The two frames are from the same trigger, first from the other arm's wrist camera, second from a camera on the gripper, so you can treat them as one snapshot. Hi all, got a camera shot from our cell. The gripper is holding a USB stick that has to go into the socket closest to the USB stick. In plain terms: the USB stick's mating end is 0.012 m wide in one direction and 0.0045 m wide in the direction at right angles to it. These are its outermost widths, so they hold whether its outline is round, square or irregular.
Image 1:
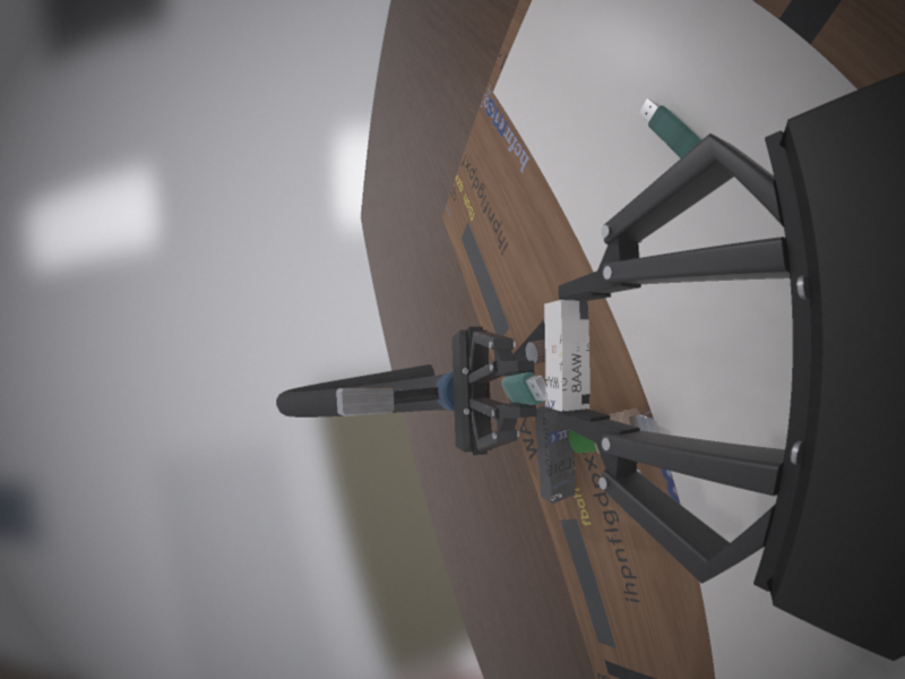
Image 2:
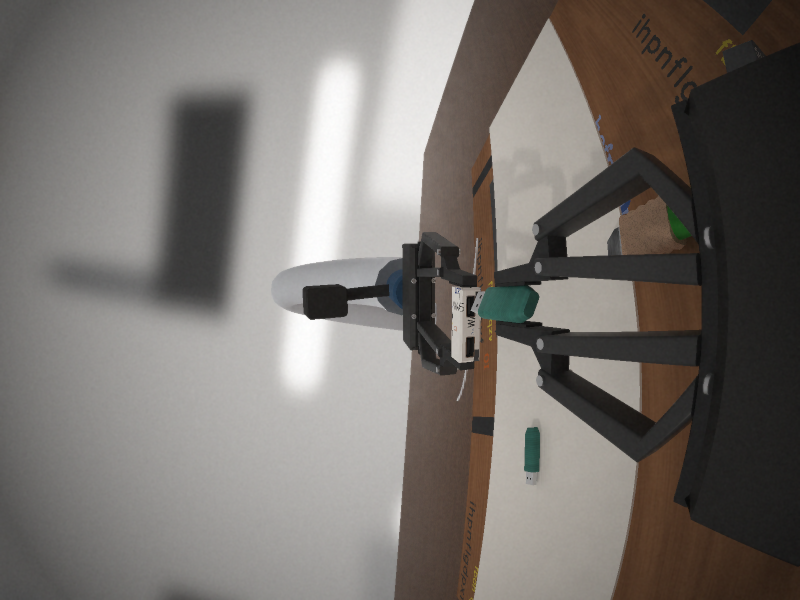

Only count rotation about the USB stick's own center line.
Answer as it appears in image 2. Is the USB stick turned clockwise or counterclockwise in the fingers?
clockwise

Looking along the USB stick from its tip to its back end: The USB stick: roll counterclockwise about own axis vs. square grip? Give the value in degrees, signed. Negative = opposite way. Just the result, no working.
27.1

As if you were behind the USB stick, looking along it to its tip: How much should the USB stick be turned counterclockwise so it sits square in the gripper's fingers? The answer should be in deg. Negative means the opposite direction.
27.1
